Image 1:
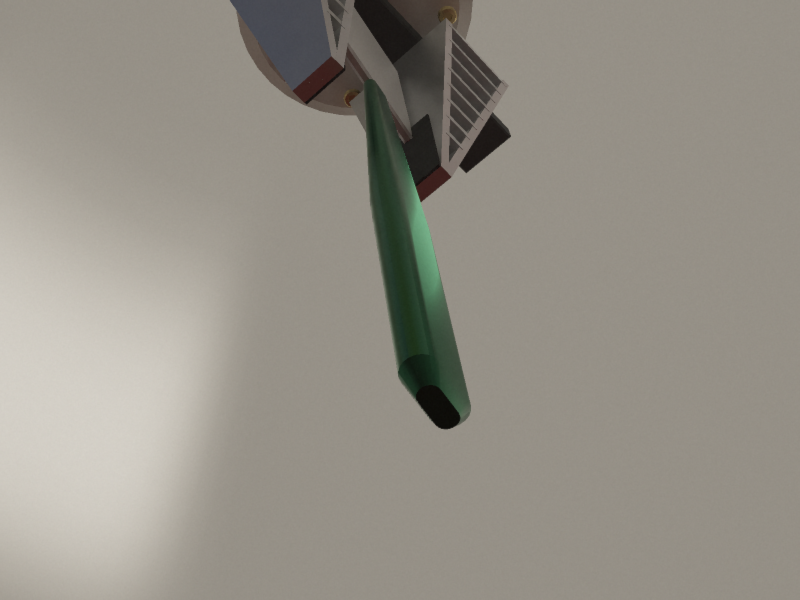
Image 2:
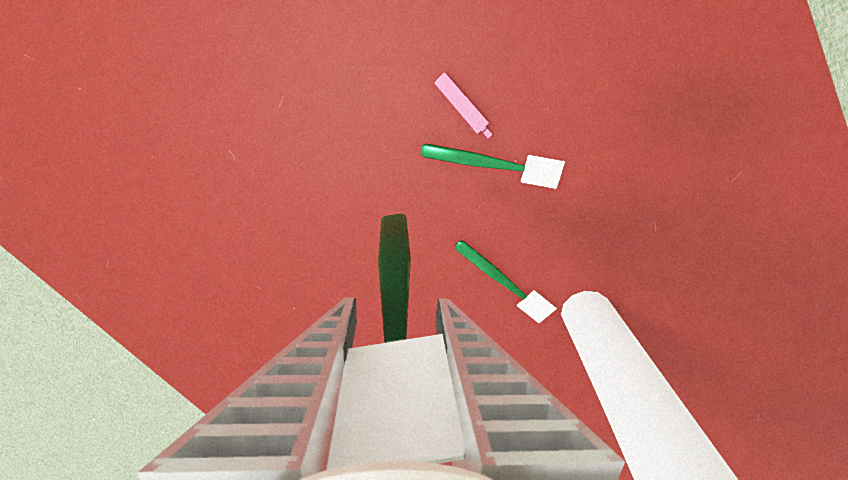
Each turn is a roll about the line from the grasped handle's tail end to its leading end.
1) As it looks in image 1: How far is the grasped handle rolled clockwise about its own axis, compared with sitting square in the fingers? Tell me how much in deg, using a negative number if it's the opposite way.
10
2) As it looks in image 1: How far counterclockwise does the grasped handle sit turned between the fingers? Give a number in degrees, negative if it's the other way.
-10
